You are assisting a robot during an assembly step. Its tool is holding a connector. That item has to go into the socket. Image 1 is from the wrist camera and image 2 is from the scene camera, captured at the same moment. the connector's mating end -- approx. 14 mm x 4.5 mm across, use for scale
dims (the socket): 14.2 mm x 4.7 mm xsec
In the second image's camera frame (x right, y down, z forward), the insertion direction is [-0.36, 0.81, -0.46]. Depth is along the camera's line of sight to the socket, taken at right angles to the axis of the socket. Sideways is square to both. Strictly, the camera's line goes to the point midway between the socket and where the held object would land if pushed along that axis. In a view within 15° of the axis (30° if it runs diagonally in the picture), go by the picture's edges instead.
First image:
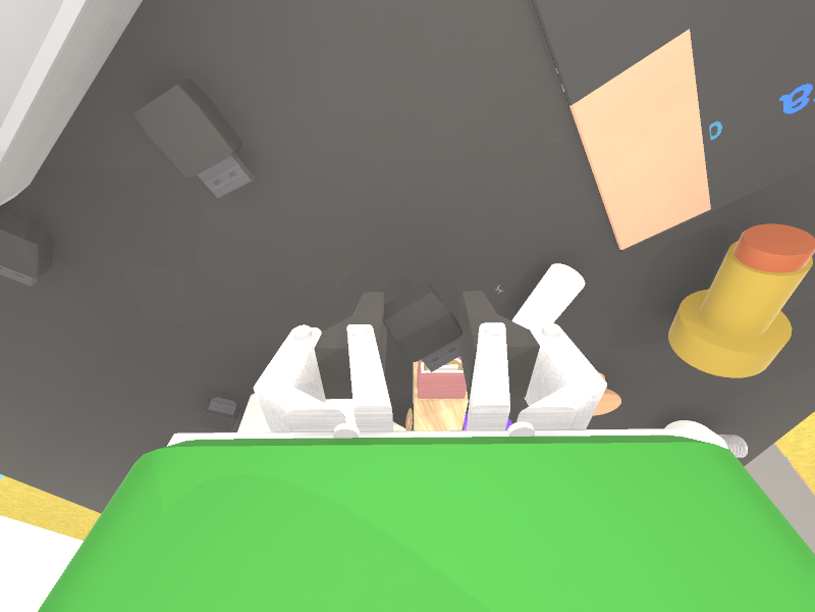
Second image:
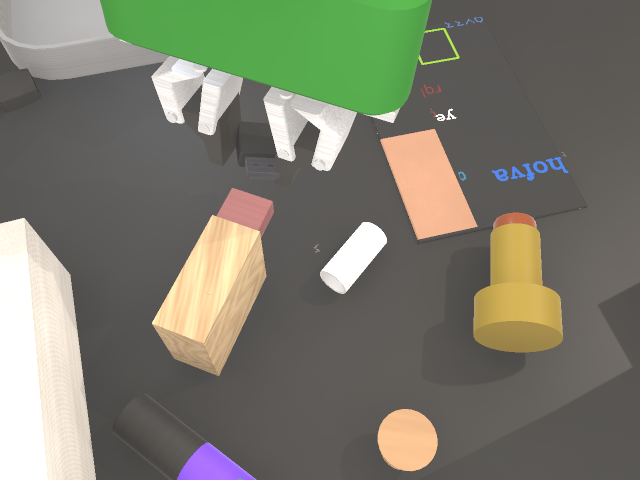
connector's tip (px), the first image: (447, 358)
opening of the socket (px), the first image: (443, 365)
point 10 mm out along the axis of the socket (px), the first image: (444, 347)
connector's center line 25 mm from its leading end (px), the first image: (410, 307)
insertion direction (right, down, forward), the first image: [0.01, 0.72, 0.70]
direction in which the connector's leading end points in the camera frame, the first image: [0.51, 0.69, 0.51]
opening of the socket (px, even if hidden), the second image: (253, 199)
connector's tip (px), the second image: (263, 176)
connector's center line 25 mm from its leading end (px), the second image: (257, 134)
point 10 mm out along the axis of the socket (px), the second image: (263, 181)
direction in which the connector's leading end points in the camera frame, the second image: [0.16, 0.80, -0.58]
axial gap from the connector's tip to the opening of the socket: 9.7 mm
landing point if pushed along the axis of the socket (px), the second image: (254, 194)
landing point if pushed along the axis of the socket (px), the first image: (445, 375)
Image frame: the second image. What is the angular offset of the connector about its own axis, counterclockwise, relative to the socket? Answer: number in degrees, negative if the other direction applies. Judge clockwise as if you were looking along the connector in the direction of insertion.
12
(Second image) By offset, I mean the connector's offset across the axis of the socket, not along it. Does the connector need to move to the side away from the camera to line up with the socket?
Yes
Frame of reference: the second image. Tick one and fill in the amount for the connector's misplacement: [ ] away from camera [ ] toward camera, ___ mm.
Toward camera, 4.4 mm
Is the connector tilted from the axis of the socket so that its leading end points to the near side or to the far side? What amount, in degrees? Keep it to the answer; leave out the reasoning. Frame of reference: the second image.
near side, 18°
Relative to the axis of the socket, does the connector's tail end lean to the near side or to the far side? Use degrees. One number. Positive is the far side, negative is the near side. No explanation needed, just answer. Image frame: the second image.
18
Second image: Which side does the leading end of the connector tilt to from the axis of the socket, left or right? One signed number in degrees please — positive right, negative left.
26
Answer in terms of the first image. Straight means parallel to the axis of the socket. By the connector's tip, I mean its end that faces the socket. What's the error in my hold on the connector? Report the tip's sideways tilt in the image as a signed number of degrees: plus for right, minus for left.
31°
